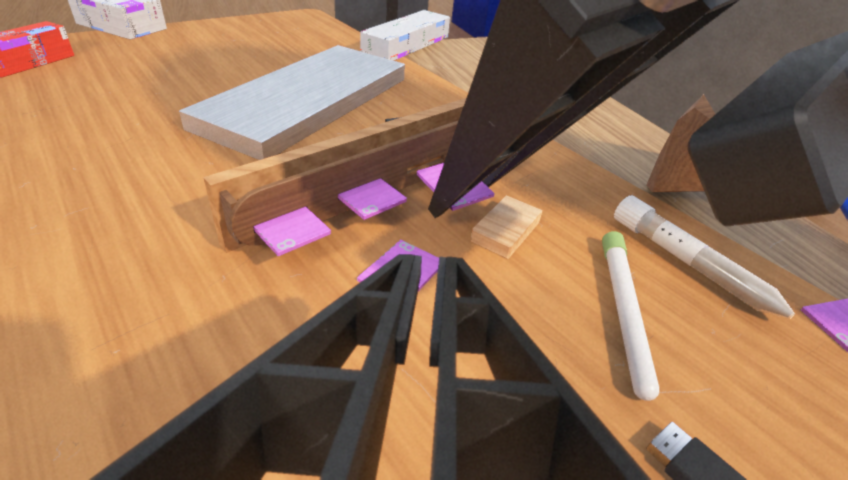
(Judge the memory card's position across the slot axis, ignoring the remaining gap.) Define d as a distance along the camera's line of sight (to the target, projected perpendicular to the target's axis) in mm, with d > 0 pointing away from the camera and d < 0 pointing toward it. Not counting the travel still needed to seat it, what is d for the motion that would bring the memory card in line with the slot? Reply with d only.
2.0
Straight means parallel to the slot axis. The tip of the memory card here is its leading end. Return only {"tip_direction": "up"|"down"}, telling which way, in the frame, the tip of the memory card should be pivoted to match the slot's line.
{"tip_direction": "down"}
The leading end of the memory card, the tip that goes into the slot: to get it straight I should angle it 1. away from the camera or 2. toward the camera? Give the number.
2
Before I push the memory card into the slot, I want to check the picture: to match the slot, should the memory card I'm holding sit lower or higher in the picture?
lower
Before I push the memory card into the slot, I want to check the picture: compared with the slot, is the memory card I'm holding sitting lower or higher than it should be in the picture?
higher
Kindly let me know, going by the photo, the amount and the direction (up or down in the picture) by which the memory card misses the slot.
Up, 2.0 mm
